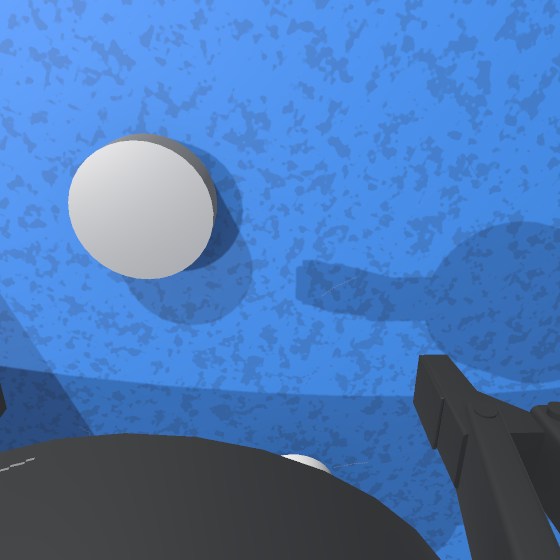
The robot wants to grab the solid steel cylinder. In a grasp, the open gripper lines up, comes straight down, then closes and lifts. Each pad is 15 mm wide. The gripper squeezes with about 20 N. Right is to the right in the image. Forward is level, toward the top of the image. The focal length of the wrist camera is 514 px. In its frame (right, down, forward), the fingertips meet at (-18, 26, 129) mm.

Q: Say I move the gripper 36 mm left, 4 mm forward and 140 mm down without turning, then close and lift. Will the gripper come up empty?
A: No.

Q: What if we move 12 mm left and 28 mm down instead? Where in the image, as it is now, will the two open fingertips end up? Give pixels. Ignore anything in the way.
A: (5, 328) and (351, 324)
